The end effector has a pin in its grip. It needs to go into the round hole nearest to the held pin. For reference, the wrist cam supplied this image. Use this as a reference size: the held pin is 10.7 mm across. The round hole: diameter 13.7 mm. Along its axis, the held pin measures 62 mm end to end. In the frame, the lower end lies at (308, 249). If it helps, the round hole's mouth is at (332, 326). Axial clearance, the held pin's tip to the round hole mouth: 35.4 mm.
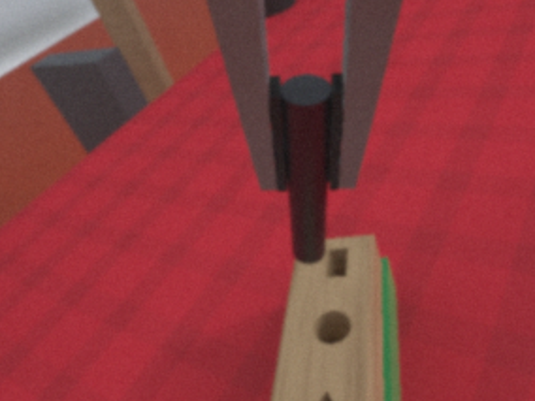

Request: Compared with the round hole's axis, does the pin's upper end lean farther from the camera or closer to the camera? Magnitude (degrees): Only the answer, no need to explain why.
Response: closer, 15°

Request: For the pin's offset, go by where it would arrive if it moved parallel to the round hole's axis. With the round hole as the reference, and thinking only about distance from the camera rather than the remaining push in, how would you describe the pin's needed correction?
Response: Closer to the camera

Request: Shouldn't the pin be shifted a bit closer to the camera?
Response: Yes

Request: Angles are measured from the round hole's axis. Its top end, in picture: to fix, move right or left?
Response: left

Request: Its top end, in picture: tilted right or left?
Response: right

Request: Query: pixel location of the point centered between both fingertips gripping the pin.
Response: (307, 181)

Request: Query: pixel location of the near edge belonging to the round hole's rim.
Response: (338, 342)

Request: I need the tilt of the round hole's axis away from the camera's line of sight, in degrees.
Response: 37°

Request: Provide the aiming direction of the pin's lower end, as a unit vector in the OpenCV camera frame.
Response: [0.08, 0.64, 0.76]

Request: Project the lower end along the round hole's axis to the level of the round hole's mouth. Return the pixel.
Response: (334, 316)
